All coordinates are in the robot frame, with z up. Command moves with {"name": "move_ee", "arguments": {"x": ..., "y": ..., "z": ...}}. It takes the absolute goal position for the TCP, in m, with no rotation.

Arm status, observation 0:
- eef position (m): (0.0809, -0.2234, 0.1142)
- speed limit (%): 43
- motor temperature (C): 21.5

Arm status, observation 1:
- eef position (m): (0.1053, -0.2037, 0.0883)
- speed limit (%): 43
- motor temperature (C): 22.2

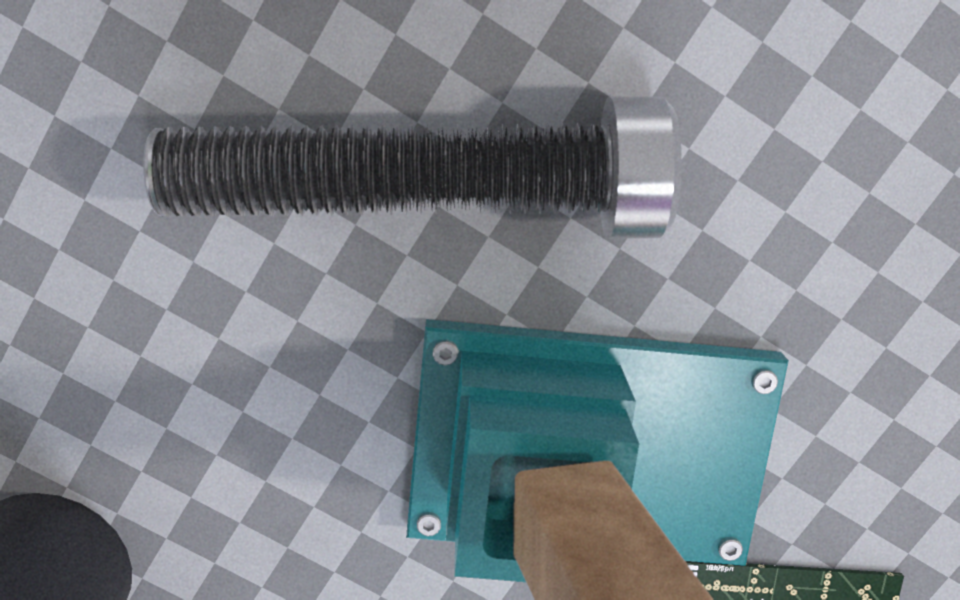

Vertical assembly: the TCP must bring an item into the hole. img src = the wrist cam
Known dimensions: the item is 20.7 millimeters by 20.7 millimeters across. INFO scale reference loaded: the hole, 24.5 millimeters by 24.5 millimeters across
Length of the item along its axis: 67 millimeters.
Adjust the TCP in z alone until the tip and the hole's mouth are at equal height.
{"name": "move_ee", "arguments": {"x": 0.1053, "y": -0.2037, "z": 0.0840}}

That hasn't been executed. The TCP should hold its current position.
{"name": "move_ee", "arguments": {"x": 0.1053, "y": -0.2037, "z": 0.0883}}
